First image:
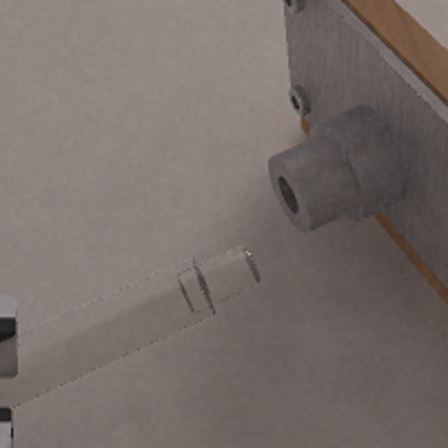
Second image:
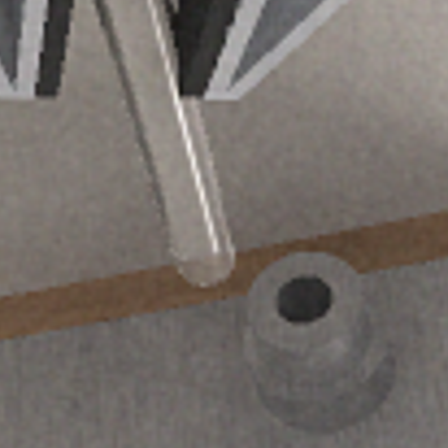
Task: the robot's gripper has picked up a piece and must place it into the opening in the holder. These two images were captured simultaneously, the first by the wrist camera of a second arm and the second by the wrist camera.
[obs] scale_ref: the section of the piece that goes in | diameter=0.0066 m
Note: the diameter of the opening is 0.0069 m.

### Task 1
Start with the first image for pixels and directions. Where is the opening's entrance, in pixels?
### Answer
[288, 195]
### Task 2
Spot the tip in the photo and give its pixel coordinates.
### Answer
[251, 264]
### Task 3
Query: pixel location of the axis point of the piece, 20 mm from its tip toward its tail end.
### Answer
[129, 320]
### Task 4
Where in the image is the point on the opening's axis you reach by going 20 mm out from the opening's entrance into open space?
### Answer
[177, 246]
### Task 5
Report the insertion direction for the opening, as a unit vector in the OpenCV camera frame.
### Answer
[0.85, -0.41, 0.32]
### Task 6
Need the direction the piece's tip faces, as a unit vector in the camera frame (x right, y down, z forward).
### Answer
[0.88, -0.39, 0.28]
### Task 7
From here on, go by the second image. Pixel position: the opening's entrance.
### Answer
[304, 299]
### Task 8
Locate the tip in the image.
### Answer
[206, 263]
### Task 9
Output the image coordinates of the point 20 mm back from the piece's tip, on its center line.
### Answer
[176, 156]
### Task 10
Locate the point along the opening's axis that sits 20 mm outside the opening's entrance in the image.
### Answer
[276, 204]
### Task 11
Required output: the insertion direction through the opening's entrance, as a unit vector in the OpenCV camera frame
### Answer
[0.35, 0.48, 0.81]
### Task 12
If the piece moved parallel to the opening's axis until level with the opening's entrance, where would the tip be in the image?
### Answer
[225, 316]
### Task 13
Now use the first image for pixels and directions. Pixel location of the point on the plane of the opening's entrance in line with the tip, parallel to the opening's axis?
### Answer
[317, 232]
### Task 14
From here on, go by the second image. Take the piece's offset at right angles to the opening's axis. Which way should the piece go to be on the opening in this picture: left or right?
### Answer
right
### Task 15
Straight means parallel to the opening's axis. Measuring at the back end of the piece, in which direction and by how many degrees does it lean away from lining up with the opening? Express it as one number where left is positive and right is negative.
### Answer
-3°
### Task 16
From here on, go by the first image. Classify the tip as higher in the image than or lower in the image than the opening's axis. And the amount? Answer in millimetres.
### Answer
7.5 mm lower
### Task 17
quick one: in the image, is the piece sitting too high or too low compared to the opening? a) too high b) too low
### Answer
b
